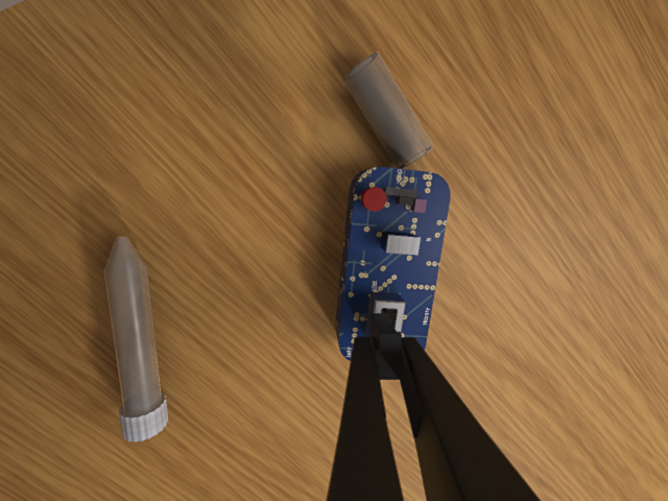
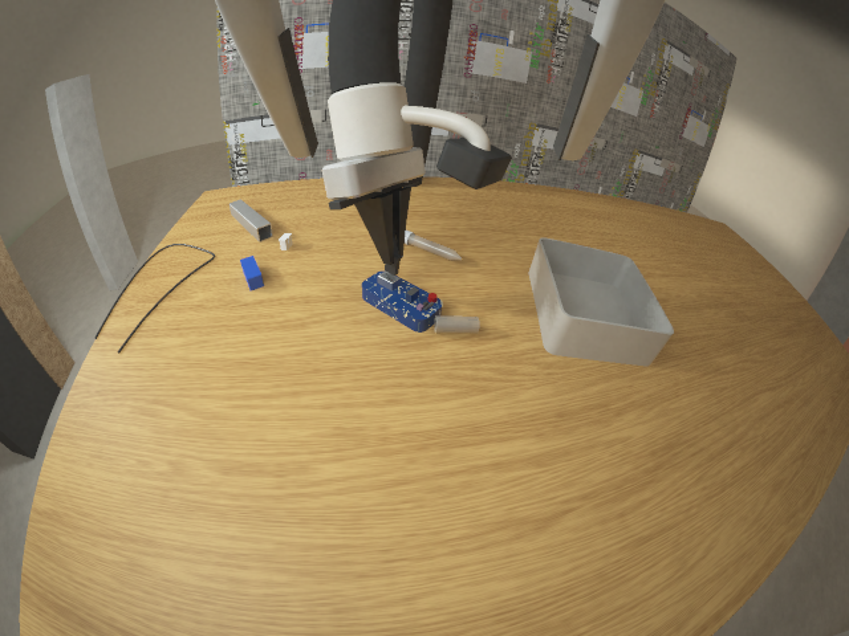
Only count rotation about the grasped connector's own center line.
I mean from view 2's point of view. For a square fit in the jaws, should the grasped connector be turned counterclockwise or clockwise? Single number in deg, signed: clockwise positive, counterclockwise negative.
0
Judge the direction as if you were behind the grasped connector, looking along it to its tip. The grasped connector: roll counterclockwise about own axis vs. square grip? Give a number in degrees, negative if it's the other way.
0
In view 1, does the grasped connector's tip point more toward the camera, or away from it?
Away
